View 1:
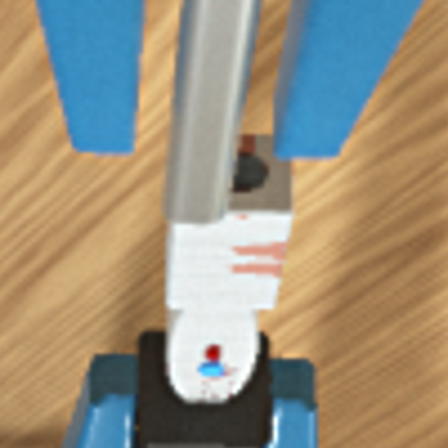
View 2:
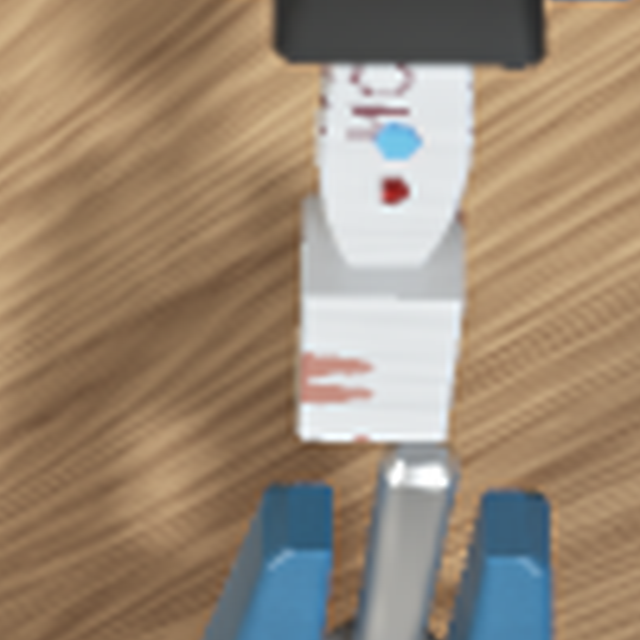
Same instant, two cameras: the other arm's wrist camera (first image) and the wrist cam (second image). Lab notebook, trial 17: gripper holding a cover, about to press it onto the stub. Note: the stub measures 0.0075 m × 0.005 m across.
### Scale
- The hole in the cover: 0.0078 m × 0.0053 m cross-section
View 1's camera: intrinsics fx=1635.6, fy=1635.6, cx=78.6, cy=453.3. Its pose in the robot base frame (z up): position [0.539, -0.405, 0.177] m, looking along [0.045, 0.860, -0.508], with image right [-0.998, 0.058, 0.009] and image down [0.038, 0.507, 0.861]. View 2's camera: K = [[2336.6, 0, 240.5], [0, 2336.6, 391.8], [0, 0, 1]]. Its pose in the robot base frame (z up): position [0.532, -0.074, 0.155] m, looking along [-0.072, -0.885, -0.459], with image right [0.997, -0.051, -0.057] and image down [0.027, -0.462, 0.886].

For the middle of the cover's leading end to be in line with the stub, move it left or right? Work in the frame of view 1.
left
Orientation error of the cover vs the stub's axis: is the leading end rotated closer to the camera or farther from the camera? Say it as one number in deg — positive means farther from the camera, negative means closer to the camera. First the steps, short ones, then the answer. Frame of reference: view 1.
Leading end at [233, 172]
50 mm back along its center line: [206, 373]
If it were straight, that would be at [198, 388]
The difference has a component of 15.4 px farther from the camera
At about 6.23 px/mm, that's 15.4 / 6.23 = 2.5 mm
Its rear end leans asin(2.5 / 50) = 3° that way, so its leading end points closer to the camera
Answer: -3
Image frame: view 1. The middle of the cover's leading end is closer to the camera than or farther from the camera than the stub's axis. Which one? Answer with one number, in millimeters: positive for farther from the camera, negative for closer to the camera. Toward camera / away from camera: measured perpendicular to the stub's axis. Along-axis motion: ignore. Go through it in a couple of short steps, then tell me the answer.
View 1: leading end at [233, 172], stub at [193, 212]
View 2: leading end at [371, 392], stub at [421, 454]
Let g be the gap along the axis, d the offset away from view 1's camera, and s the offset to the right in view 1
s ≈ 3.7 mm
In view 1 it looks -5.0 mm out along the axis: 0.58 g - 0.82 d + 0.01 s = -5.0
In view 2 it looks 4.7 mm out along the axis: 0.5 g + 0.82 d - 0.26 s = 4.7
Solving: g = 0.6 mm, d = 6.6 mm
Answer: 6.6
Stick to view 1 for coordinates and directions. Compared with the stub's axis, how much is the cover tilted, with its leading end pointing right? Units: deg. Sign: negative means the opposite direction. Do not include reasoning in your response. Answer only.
-1
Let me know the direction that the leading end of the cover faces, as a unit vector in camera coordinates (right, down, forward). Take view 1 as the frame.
[-0.01, -0.41, -0.91]
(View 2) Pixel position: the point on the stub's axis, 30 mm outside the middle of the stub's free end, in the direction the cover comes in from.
[456, 266]
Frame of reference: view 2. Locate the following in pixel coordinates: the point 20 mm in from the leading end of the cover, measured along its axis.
[382, 259]
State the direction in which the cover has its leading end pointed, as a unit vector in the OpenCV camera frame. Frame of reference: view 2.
[0.00, 0.56, 0.83]
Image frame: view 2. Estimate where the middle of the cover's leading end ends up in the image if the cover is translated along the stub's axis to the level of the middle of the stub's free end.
[370, 395]
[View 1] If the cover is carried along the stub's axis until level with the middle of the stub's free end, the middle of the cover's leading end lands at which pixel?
[234, 169]
